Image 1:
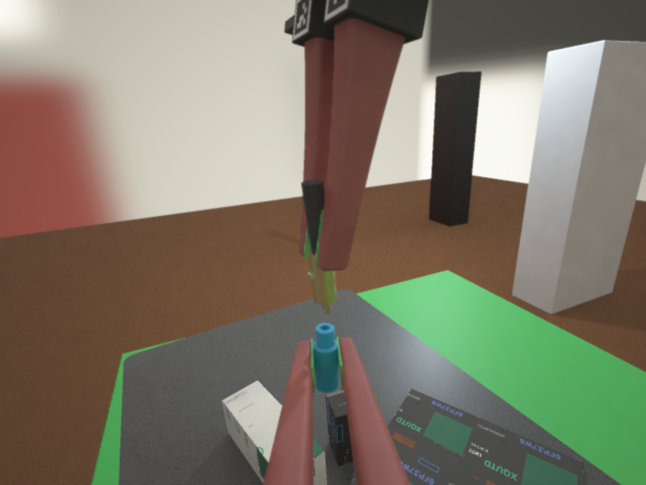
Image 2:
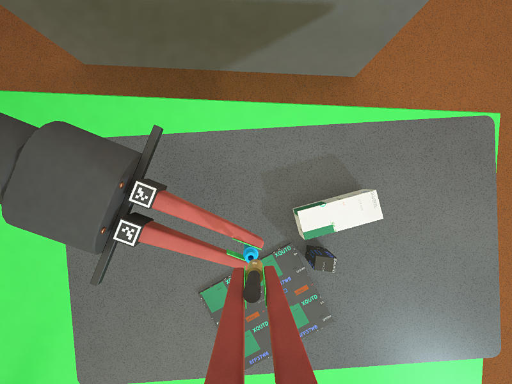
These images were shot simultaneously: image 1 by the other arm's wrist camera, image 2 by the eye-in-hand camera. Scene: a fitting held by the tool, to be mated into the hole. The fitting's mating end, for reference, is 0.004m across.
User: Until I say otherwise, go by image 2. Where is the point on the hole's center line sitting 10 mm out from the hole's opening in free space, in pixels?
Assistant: (250, 262)
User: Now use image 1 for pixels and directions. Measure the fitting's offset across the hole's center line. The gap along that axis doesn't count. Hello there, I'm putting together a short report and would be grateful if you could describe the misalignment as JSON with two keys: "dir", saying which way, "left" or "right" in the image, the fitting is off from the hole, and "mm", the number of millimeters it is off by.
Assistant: {"dir": "right", "mm": 1.1}
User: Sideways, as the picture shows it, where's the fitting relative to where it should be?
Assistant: Too far right
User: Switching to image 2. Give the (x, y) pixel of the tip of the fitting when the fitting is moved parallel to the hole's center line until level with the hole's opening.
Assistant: (255, 261)
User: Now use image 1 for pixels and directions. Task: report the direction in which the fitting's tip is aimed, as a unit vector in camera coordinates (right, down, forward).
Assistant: [0.10, 0.91, 0.40]
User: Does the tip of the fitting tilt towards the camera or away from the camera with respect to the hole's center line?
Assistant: away
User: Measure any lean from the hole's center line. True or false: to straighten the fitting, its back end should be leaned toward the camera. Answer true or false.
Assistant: false
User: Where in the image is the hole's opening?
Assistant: (324, 327)
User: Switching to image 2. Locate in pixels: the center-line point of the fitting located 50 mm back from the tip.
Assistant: (252, 285)
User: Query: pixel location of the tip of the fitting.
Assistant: (255, 264)
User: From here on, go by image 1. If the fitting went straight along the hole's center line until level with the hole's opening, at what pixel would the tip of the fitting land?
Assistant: (327, 322)
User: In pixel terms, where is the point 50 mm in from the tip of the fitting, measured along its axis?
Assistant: (315, 214)
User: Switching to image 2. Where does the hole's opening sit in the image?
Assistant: (250, 258)
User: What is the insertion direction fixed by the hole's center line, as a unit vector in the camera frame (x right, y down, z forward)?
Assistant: [-0.03, -0.07, 1.00]
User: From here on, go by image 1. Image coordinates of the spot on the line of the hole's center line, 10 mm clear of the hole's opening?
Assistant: (324, 309)
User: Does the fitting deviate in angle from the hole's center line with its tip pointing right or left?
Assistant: right
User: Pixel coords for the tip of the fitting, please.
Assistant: (326, 311)
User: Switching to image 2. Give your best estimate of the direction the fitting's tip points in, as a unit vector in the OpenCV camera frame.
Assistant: [0.03, 0.03, 1.00]
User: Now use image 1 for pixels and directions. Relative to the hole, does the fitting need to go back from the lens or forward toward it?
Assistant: Forward toward the lens, 4.4 mm.
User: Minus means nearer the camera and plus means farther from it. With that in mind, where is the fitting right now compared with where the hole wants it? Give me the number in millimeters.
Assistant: +4.4 mm
